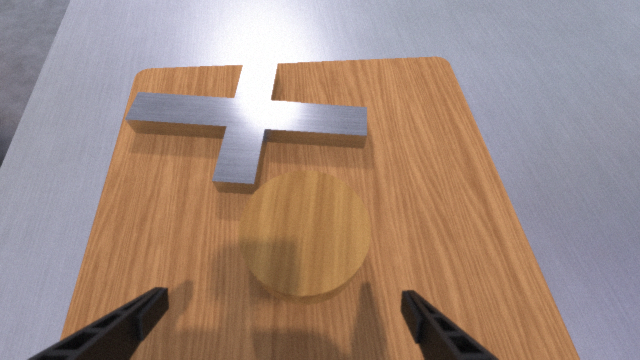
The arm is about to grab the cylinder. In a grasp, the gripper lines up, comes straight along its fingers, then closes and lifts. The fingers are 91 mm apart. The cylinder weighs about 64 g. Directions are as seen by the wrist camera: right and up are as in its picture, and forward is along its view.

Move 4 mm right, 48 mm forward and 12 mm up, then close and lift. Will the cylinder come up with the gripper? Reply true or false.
true

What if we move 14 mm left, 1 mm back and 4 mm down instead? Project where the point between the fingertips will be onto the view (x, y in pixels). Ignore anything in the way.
[250, 309]

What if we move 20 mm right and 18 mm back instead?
[338, 320]

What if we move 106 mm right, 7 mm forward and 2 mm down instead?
[541, 296]

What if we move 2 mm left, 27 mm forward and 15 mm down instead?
[287, 307]

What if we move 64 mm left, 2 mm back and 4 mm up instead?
[120, 289]

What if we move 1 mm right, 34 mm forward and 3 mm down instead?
[294, 278]

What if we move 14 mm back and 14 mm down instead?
[281, 353]

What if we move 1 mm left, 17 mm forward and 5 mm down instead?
[287, 295]
